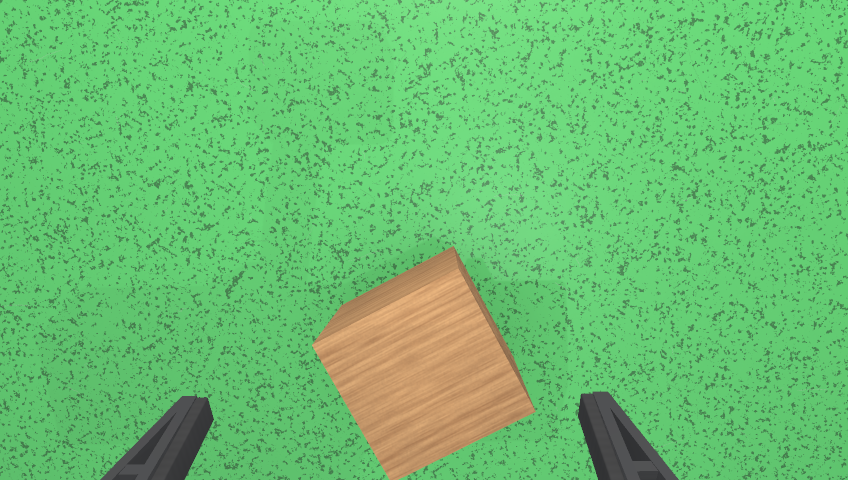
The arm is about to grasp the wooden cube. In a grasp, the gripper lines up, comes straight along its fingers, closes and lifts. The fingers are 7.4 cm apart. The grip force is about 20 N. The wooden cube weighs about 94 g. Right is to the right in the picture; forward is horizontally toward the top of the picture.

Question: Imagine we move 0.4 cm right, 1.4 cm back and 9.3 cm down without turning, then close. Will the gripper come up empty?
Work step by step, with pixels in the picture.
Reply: Open fingertips: (328, 337) and (524, 334)
Their height above the table: 2.6 cm
Way in: clear.
The fingers overlap it by 3.1 cm from their tips.
Width at the pads: 6.6 cm
Once gripped, the pads press on it about 20° from head-on.
Weight: about 94 g
Center of mass: (425, 351)
The pads can hold that.
Answer: No.

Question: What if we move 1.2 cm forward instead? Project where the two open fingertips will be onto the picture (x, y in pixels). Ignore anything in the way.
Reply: (208, 349) and (580, 344)

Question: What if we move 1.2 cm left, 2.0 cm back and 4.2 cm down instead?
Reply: (235, 409) and (495, 407)
